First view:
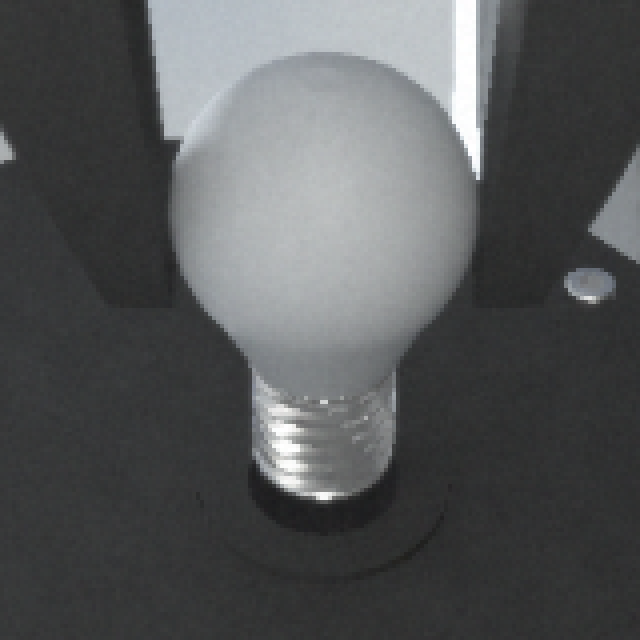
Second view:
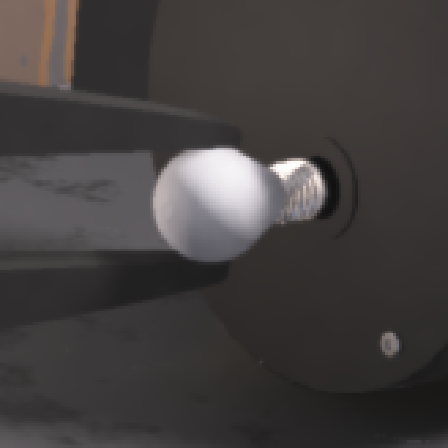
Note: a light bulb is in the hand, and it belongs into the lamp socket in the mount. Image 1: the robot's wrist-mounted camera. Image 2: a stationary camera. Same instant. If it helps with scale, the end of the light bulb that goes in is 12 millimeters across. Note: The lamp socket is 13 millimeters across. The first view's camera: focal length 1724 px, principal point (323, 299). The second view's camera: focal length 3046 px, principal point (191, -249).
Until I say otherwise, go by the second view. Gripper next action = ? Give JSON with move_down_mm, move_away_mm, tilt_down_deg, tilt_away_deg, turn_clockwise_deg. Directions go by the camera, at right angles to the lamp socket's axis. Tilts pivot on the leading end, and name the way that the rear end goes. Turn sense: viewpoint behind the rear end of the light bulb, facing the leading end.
{"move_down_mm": 0.0, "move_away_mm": 0.1, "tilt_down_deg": 0, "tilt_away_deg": 0, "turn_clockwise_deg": 0}
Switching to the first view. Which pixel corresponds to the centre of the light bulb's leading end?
(323, 451)
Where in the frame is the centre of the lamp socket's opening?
(323, 477)
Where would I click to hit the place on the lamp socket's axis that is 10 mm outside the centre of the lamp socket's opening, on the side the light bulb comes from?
(323, 393)
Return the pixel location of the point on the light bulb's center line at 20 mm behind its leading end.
(323, 271)
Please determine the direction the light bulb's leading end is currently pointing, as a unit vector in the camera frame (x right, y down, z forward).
[0.00, 0.75, 0.66]
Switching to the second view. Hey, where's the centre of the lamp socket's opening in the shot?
(318, 187)
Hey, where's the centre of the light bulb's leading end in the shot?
(308, 189)
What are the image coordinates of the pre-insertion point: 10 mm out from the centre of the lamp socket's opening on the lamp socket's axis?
(282, 192)
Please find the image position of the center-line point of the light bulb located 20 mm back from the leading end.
(234, 200)
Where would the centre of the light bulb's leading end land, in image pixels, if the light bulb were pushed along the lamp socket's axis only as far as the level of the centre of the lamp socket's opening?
(319, 187)
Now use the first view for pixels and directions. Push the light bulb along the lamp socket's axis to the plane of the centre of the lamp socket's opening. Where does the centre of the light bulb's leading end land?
(323, 476)
